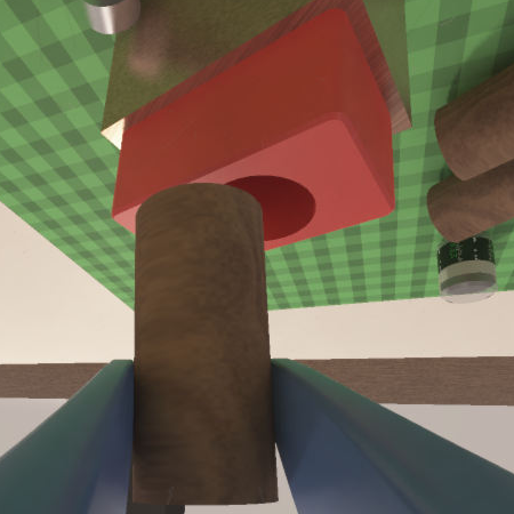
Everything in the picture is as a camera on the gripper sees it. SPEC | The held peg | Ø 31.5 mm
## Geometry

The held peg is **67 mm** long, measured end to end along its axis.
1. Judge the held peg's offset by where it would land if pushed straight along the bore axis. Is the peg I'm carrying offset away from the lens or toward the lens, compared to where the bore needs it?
It's offset toward the lens.
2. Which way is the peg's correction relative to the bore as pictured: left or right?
Right
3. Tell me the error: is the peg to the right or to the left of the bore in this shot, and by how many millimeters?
To the left, 16.1 millimeters
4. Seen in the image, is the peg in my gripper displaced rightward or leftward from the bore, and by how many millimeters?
Leftward, 16.1 mm
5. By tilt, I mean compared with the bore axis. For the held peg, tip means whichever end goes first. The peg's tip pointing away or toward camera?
toward
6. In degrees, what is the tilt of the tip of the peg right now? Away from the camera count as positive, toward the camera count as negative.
-3°
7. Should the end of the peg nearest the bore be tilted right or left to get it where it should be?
right
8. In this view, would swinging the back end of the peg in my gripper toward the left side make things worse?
No
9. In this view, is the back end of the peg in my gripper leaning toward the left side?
No
